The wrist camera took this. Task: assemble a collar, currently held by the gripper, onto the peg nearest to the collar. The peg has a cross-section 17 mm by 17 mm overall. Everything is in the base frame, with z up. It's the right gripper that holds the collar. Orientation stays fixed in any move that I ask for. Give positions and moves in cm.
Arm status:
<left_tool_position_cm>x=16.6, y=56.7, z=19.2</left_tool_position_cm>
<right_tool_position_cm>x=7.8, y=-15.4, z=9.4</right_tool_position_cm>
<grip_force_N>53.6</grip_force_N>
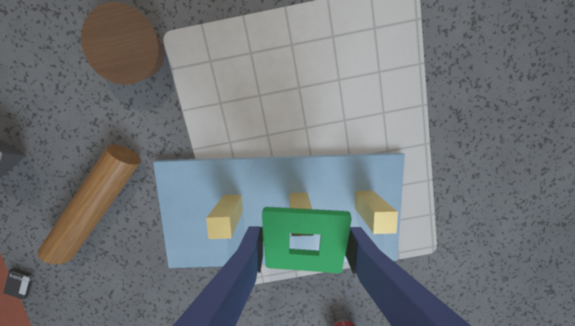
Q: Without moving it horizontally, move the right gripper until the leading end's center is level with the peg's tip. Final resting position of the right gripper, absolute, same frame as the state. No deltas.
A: x=7.8, y=-15.4, z=7.6
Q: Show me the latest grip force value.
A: 53.6 N
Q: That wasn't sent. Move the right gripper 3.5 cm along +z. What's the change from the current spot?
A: x=0.0, y=0.0, z=3.5
